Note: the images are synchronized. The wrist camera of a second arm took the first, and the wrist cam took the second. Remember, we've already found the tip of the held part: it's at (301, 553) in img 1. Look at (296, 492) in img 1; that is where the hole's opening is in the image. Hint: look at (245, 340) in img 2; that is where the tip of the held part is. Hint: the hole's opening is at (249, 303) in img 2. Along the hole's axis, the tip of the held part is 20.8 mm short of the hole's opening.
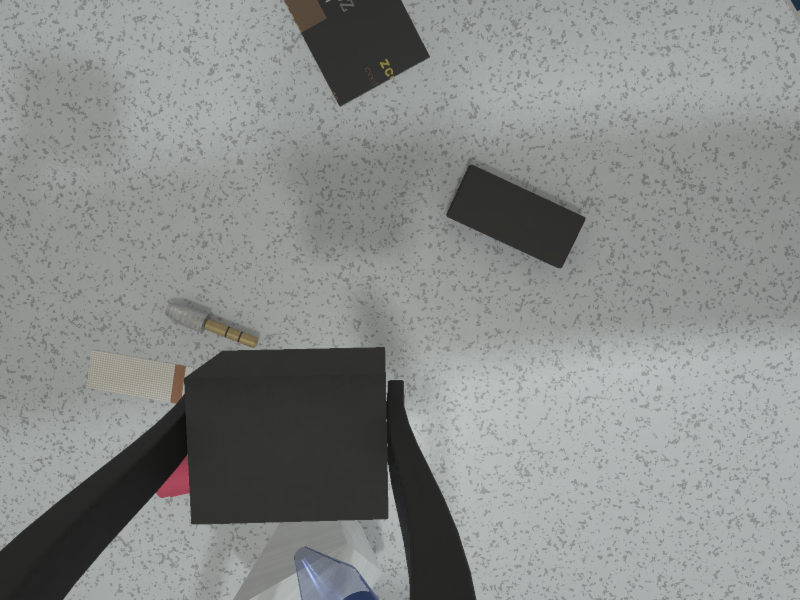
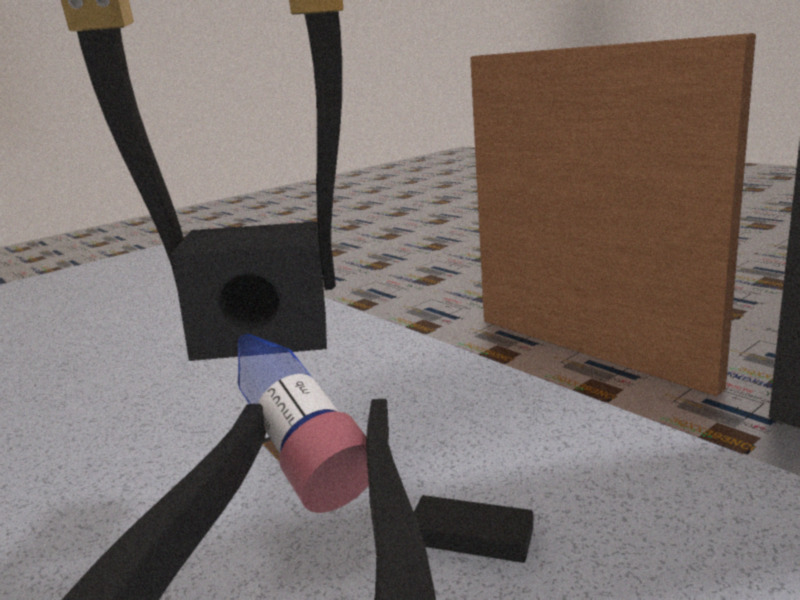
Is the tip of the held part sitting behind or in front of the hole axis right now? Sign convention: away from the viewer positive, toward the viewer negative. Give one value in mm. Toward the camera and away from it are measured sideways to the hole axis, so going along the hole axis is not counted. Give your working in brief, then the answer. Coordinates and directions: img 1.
Img 1: tip at (301, 553), hole at (296, 492)
Img 2: tip at (245, 340), hole at (249, 303)
Let g be the gap along the axis, d the offset away from img 1's camera, and s the offset to the right in img 1
s ≈ 0.8 mm
In img 1 it looks 17.4 mm out along the axis: 0.93 g - 0.36 d = 17.4
In img 2 it looks 11.9 mm out along the axis: 0.33 g + 0.91 d - 0.23 s = 11.9
Solving: g = 20.9 mm, d = 5.7 mm
=> 5.7
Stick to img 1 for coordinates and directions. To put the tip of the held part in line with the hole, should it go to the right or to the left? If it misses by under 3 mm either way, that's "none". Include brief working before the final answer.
Tip at (301, 553), hole at (296, 492)
Gap along the axis ≈ 20.8 mm
Pushed straight in, it lands at (299, 485)
Its miss has a component of 2.7 px to the right
Scale that way ≈ 3.5 px/mm
Offset = 2.7 / 3.5 = 0.8 mm
=> none
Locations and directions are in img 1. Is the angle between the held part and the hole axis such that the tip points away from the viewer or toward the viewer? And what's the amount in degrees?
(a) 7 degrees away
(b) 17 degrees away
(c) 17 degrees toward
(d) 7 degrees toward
c
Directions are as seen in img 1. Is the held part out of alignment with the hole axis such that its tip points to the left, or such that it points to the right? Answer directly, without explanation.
left
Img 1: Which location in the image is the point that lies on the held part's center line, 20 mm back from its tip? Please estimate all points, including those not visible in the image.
(334, 595)
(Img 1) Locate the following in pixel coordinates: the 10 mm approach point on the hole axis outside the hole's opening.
(297, 526)
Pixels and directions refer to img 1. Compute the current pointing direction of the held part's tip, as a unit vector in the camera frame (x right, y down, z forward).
[-0.45, -0.80, -0.41]
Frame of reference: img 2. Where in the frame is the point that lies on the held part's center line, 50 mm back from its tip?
(315, 440)
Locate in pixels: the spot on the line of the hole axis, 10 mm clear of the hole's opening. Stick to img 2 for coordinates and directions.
(246, 312)
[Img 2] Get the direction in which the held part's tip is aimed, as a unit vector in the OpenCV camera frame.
[-0.55, -0.53, 0.65]
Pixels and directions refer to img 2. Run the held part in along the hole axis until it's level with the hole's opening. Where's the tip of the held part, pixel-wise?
(251, 318)
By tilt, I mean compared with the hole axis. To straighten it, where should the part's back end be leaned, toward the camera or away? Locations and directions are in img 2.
It should be leaned toward the camera.
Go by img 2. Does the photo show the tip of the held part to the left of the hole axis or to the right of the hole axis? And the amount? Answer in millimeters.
right, 2.1 mm
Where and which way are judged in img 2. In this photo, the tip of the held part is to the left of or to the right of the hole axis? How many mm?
right, 2.1 mm
